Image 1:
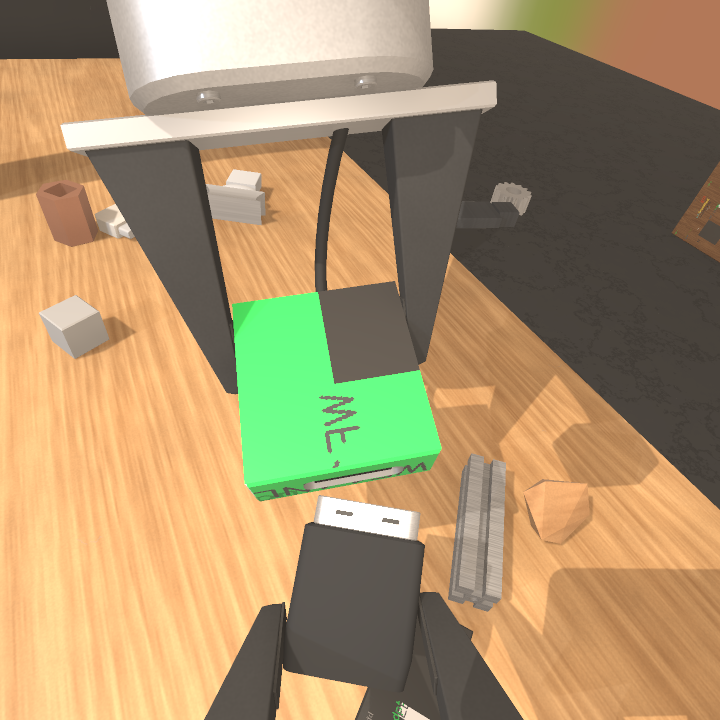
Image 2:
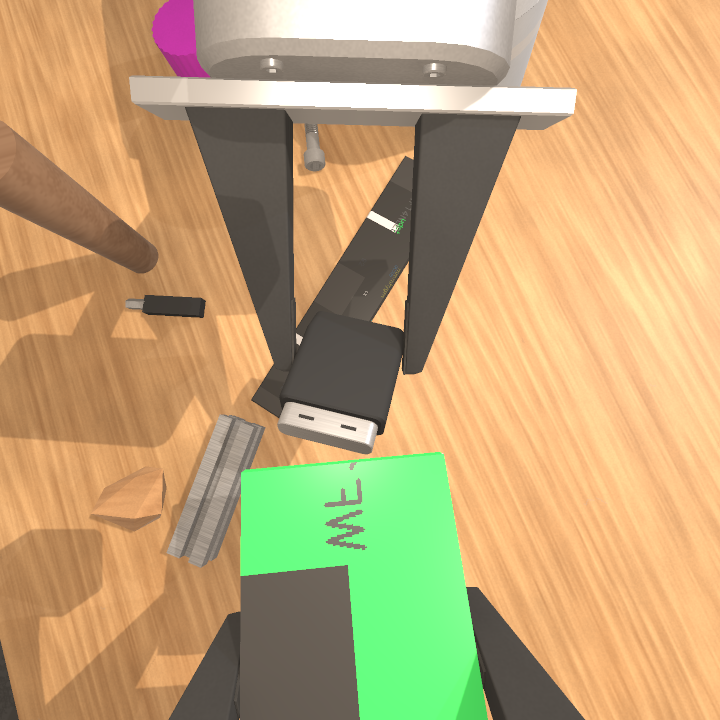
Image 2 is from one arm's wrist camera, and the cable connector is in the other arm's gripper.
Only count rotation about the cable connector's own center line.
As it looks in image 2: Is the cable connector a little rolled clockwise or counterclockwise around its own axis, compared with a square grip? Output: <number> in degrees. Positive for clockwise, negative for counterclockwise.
1

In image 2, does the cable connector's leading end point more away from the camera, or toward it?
Toward
